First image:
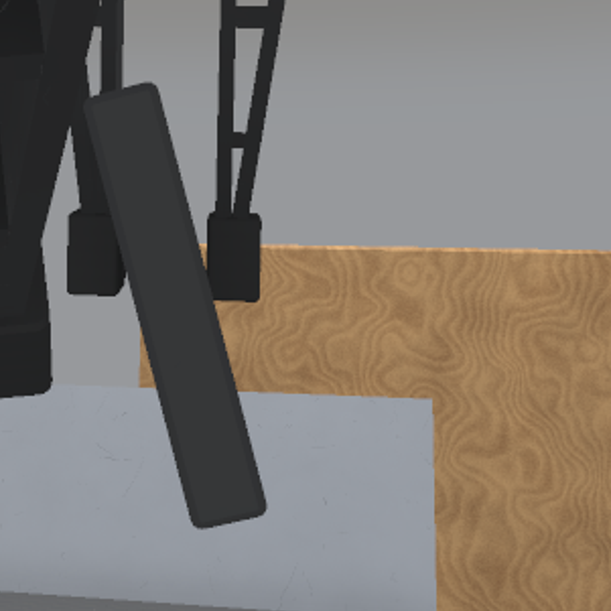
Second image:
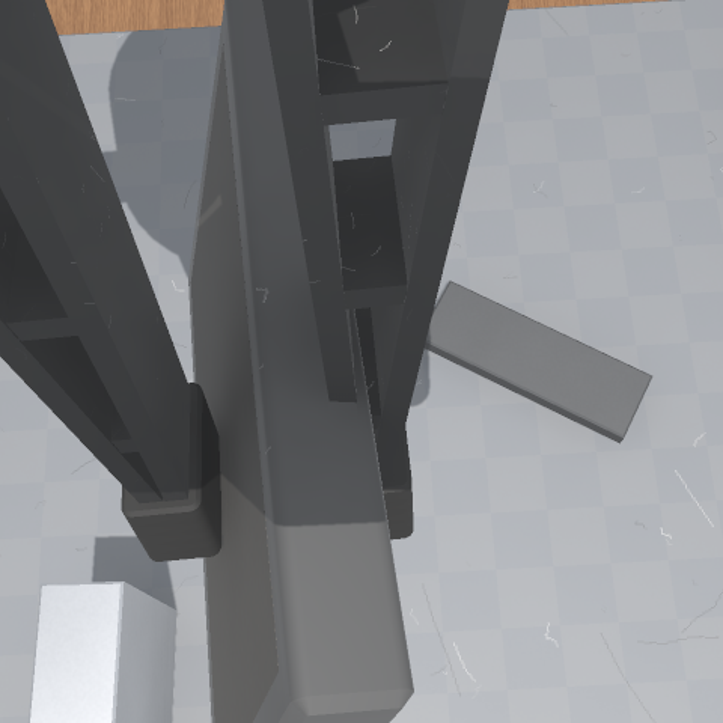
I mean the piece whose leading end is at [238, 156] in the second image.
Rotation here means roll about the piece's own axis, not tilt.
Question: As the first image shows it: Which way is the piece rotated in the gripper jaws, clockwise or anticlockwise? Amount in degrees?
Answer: Anticlockwise, 16°
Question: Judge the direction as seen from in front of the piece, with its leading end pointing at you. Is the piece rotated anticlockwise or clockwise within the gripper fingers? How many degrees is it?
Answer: Anticlockwise, 16°
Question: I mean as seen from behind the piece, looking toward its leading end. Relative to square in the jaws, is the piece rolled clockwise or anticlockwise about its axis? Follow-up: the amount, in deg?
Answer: Clockwise, 16°
